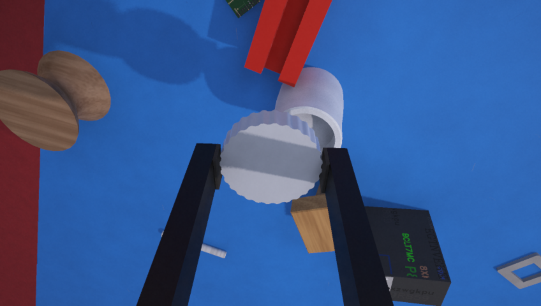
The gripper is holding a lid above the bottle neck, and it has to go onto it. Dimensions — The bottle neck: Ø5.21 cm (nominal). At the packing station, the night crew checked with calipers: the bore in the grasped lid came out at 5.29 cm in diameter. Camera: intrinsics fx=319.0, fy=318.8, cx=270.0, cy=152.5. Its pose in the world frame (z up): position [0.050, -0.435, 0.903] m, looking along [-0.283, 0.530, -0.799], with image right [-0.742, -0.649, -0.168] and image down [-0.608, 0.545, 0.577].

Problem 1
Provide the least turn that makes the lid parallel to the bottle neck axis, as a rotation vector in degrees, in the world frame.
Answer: [-5, 7, 0]
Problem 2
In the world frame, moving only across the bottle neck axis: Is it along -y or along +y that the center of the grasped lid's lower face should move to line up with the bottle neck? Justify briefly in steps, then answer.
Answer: Move right ≈ 19.1 mm, along [-0.84, -0.55, 0.00]
Move farther from the camera ≈ 9.1 mm, along [-0.55, 0.84, 0.00]
y: 19.1 × -0.55 + 9.1 × 0.84 = -2.9 mm
Final answer: -y
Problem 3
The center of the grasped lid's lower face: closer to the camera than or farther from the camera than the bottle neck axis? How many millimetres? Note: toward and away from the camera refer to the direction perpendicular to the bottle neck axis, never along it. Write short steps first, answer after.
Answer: Leading end at [271, 152], bottle neck at [304, 140]
Gap along the axis ≈ 34.8 mm
Pushed straight on, it lands at [279, 123]
Its miss has a component of 11.1 px closer to the camera
Scale that way ≈ 1.22 px/mm
Offset = 11.1 / 1.22 = 9.1 mm
Final answer: closer, 9.1 mm
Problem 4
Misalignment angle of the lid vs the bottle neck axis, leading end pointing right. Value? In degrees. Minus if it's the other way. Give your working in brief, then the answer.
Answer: Leading end at [271, 152]
10 mm back along its center line: [271, 162]
If it were straight, that would be at [268, 162]
The difference has a component of 2.5 px right
At about 1.73 px/mm, that's 2.5 / 1.73 = 1.4 mm
Its rear end leans asin(1.4 / 10) = 8° that way, so its leading end points left
Final answer: -8
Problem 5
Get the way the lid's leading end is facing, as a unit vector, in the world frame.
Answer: [0.11, 0.09, -0.99]
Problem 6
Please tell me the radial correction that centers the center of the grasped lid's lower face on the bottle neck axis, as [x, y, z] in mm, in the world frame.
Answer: [-21.0, -2.8, 0.0]
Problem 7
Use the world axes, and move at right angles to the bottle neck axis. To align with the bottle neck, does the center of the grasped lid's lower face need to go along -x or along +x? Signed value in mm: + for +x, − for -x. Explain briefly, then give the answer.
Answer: Move right ≈ 19.1 mm, along [-0.84, -0.55, 0.00]
Move farther from the camera ≈ 9.1 mm, along [-0.55, 0.84, 0.00]
x: 19.1 × -0.84 + 9.1 × -0.55 = -21.0 mm
Final answer: -21.0
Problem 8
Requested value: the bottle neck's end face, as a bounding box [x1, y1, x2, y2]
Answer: [269, 108, 340, 168]
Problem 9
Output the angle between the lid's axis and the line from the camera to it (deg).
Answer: 36 degrees
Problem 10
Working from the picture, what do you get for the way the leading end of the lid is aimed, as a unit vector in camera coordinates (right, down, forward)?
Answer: [0.02, -0.59, 0.81]
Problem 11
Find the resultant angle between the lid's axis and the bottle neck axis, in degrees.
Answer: 8 degrees
